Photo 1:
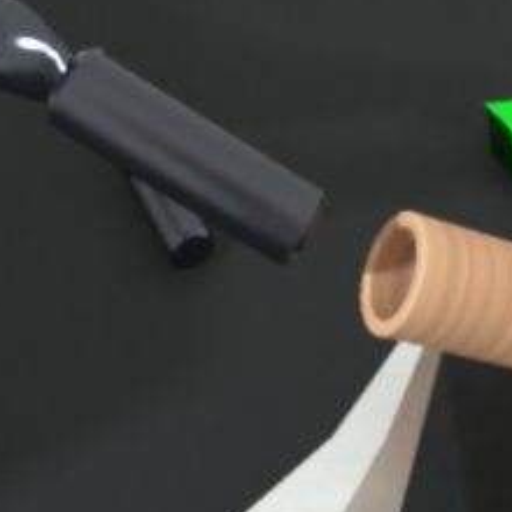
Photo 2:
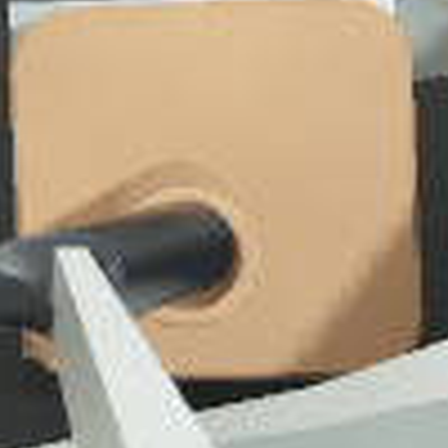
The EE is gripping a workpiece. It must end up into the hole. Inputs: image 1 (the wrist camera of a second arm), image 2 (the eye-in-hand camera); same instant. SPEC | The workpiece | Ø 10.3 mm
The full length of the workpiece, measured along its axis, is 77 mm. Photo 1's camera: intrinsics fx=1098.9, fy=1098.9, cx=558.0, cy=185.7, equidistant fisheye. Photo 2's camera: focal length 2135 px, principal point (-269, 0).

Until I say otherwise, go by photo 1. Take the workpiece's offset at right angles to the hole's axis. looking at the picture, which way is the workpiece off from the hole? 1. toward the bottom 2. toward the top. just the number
2
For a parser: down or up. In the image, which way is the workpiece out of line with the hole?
up
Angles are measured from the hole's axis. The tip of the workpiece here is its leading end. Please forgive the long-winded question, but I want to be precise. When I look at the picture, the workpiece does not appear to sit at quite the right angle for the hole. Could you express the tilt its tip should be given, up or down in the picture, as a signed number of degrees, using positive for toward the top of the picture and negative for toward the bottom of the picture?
+14.7°
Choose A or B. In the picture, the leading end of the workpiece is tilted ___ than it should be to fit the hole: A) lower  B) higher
A
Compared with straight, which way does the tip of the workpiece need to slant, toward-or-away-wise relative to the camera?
Away from the camera
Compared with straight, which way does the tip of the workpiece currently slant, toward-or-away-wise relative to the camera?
Toward the camera
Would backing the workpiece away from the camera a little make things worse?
No
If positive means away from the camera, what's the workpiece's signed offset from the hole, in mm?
-2.3 mm
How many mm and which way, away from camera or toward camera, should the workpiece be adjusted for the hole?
2.3 mm away from the camera.
